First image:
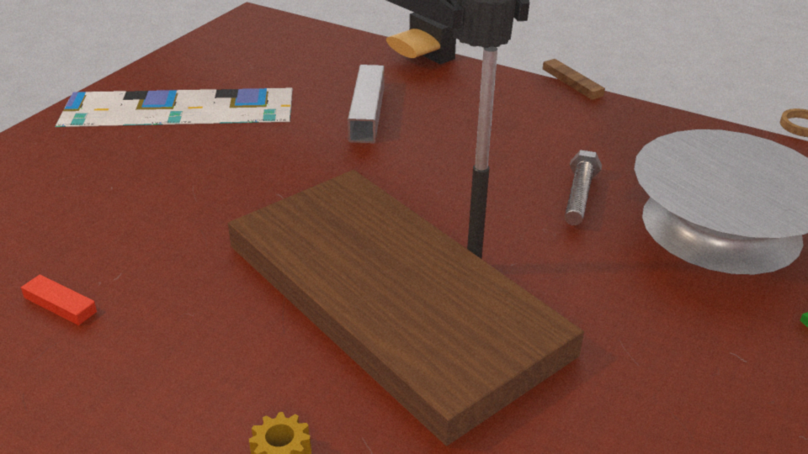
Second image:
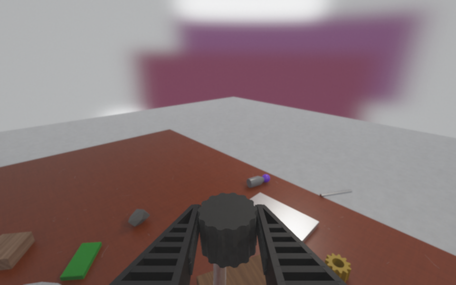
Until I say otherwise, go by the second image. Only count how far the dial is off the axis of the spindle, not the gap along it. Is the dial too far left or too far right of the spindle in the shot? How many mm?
Right, 4.8 mm
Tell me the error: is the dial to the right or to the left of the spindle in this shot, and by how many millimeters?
To the right, 4.8 millimeters
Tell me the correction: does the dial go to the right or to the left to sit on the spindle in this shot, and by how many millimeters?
To the left, 4.8 millimeters
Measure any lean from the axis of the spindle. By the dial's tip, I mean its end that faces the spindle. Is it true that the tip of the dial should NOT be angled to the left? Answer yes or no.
no
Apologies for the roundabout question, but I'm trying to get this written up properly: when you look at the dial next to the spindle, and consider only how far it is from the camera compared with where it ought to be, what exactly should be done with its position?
Move it farther from the camera
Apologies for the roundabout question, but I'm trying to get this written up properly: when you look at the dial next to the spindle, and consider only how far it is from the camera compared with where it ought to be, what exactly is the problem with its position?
It's too close to the camera
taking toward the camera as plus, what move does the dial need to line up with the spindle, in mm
-1.5 mm
